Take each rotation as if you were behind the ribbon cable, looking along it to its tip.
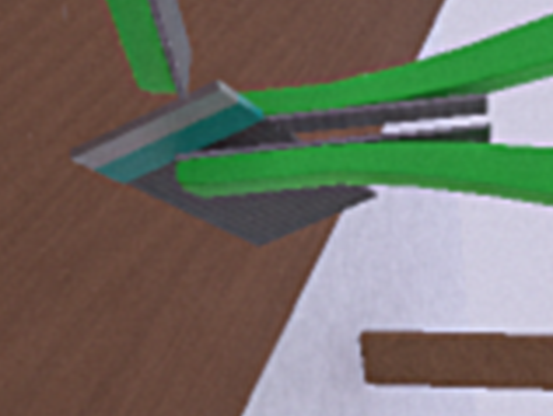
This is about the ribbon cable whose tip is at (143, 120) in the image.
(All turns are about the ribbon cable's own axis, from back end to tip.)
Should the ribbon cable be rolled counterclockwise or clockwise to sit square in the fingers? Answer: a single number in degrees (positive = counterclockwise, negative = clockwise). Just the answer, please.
12
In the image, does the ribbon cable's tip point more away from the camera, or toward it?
toward
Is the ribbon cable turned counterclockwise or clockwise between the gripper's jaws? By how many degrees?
clockwise, 12°
